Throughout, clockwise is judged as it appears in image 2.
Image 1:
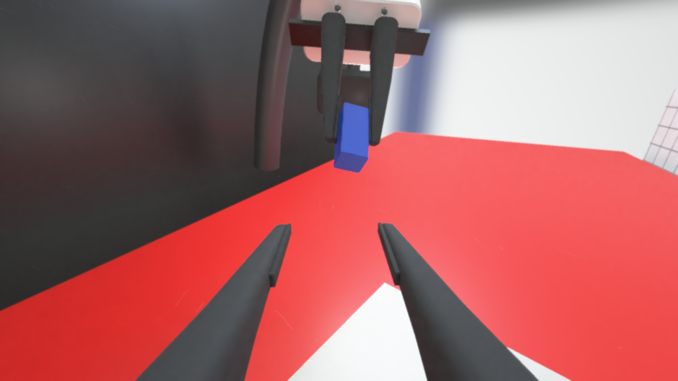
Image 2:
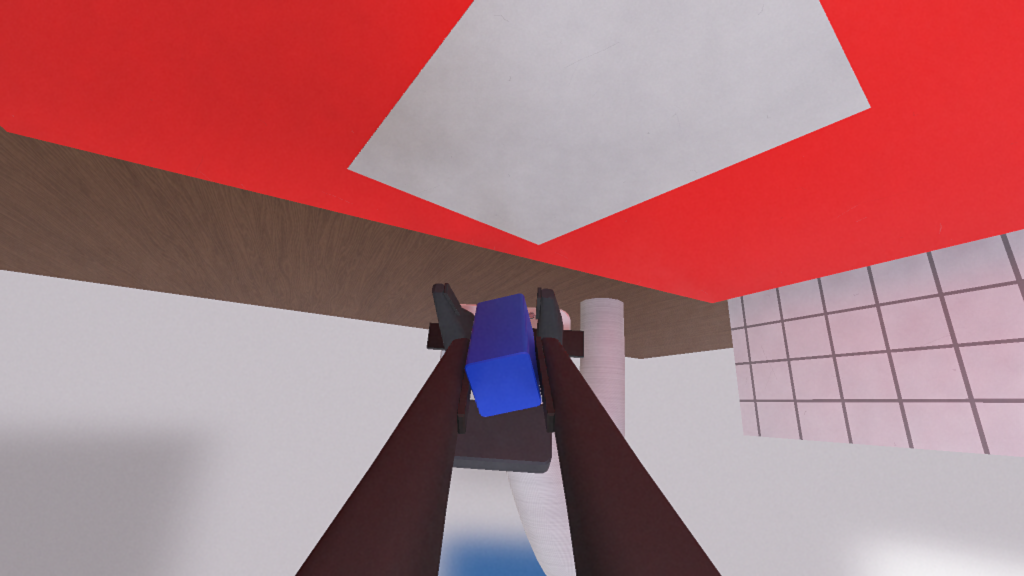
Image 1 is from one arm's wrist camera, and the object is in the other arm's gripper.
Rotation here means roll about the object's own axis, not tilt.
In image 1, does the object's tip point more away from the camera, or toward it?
Toward
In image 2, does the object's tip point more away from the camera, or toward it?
Away
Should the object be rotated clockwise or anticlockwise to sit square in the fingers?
Clockwise
